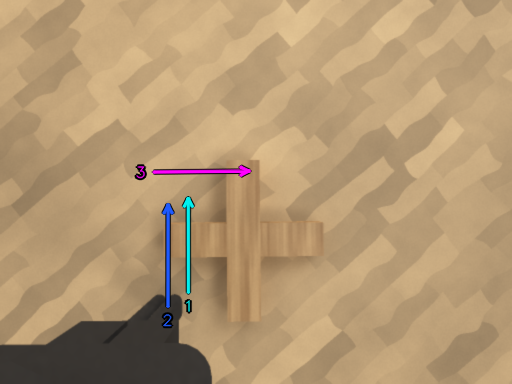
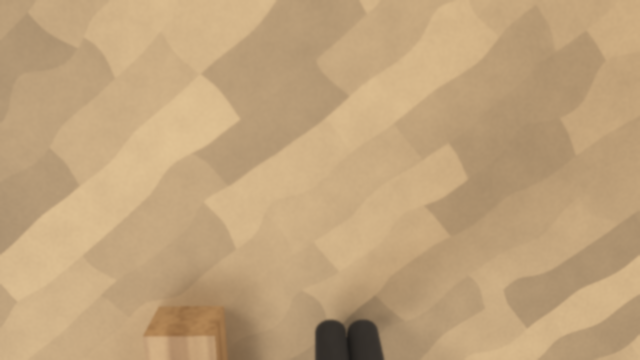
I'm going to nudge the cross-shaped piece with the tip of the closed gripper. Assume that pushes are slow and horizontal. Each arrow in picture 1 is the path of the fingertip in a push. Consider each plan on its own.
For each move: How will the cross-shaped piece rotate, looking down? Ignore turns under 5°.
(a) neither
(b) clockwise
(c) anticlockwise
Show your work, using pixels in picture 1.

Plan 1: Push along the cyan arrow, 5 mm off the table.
Center of mass: (244, 238)
Path: (188, 292) to (188, 198)
Looking along the push, its line passes 32 mm left of the center of mass.
Pushing on the left turns it clockwise.
Answer: b

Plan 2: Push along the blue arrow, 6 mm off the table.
Center of mass: (244, 238)
Path: (167, 306) to (168, 204)
Looking along the push, its line passes 44 mm left of the center of mass.
Pushing on the left turns it clockwise.
Answer: b
